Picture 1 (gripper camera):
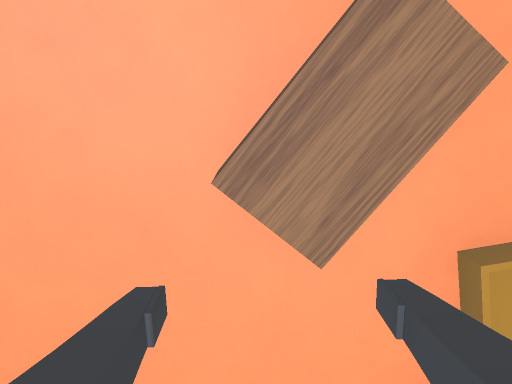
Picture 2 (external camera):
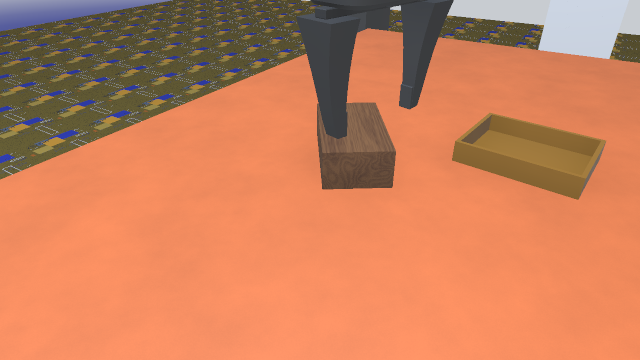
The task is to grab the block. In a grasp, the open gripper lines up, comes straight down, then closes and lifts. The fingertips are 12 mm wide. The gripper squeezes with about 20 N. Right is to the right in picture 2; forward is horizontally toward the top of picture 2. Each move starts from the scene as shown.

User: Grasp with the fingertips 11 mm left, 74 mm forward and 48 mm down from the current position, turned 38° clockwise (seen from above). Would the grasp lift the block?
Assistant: Yes.

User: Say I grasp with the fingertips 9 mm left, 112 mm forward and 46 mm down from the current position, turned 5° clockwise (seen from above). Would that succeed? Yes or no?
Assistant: No

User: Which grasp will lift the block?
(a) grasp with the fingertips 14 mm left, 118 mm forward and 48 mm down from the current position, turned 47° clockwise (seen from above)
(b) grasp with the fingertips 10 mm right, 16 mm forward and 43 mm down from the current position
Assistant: (a)

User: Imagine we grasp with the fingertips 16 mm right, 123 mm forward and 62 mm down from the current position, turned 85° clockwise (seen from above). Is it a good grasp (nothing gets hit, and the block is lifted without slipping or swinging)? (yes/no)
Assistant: no

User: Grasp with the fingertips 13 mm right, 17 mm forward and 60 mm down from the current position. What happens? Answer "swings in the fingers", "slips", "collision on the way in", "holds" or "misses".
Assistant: slips

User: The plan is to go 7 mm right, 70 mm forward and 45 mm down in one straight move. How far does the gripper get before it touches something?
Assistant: About 64 mm

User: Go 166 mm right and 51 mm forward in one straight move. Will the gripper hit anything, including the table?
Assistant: No

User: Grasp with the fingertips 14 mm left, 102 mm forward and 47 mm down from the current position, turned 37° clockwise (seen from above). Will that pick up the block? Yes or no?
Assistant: Yes

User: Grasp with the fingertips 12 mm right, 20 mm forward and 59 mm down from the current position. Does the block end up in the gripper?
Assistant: No

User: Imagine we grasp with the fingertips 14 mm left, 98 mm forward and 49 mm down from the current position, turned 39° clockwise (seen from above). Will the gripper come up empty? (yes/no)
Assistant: no

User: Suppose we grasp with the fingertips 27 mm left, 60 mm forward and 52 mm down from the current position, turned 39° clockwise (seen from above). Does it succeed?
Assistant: No

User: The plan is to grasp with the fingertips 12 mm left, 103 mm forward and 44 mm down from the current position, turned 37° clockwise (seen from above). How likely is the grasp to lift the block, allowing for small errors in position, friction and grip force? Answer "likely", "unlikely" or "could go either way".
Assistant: likely

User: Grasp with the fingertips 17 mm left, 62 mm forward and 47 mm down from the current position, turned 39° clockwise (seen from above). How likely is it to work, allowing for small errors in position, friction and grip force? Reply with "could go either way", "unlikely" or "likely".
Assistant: could go either way
